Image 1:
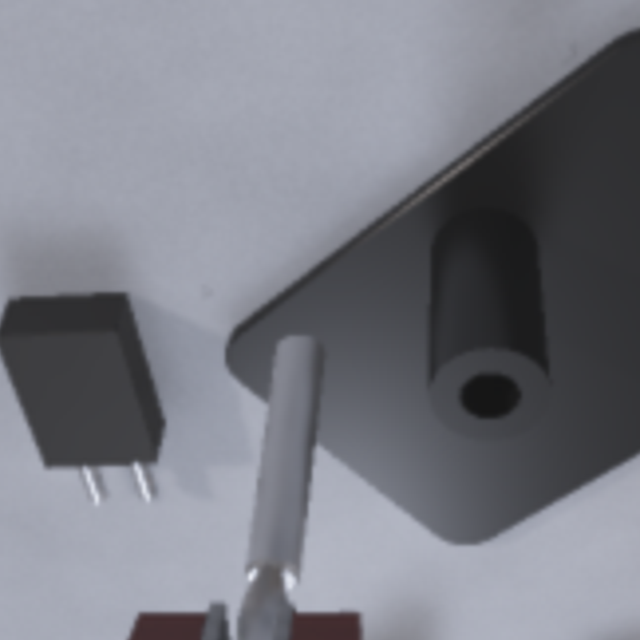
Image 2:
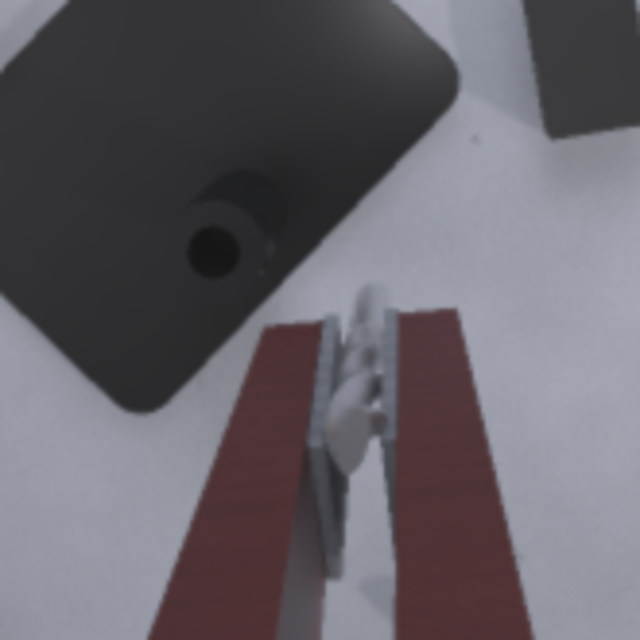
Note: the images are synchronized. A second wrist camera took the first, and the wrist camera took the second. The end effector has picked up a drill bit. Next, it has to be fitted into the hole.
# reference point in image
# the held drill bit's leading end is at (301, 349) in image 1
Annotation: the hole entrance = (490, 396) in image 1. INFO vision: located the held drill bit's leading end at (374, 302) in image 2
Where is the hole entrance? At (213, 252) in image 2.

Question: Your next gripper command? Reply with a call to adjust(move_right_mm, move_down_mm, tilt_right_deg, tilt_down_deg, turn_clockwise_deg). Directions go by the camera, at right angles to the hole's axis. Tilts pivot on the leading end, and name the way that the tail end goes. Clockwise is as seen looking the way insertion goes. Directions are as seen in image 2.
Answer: adjust(-22.6, -6.4, -1, 5, 0)
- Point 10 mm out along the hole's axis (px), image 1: (492, 453)
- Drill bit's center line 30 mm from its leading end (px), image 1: (274, 560)
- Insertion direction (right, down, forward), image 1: [-0.01, -0.73, 0.68]
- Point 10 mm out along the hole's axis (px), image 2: (200, 268)
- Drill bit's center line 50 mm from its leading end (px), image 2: (362, 382)
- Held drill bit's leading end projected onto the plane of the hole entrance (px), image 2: (374, 299)
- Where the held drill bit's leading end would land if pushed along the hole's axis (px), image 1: (302, 339)
